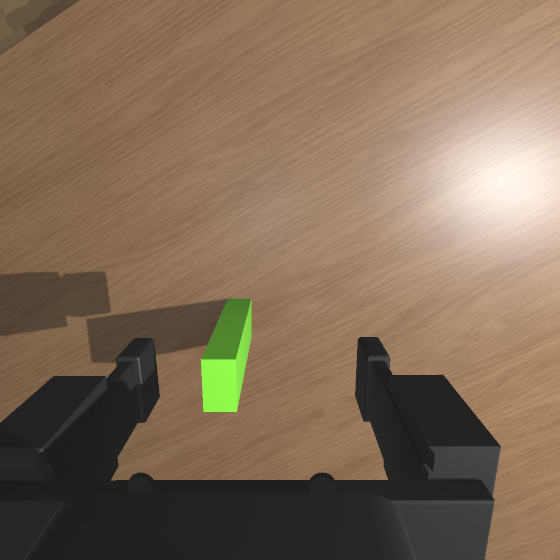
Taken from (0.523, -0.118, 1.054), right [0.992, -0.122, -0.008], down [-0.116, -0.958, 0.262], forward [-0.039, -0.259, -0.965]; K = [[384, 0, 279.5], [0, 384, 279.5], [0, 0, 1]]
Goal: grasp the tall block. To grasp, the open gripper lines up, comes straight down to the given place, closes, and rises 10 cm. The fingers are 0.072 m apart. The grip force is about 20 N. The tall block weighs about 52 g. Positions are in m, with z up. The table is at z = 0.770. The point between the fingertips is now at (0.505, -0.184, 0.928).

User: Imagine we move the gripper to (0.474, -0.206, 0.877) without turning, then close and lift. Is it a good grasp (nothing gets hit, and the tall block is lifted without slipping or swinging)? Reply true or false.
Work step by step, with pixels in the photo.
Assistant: Open fingertips: (137, 365) and (278, 365)
Their height above the table: 0.107 m
Way in: clear.
Between the pads: nothing. They close 0.005 m short of it.
Answer: false

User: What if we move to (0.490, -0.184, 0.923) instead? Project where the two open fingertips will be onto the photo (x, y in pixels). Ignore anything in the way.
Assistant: (122, 366) and (313, 365)

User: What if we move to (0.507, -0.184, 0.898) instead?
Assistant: (182, 335) and (347, 334)

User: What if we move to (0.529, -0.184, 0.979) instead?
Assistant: (189, 463) and (499, 462)

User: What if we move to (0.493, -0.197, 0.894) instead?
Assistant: (159, 360) and (317, 360)

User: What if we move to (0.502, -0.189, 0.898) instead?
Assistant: (174, 346) and (337, 345)

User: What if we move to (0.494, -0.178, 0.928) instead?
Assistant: (123, 356) and (322, 355)
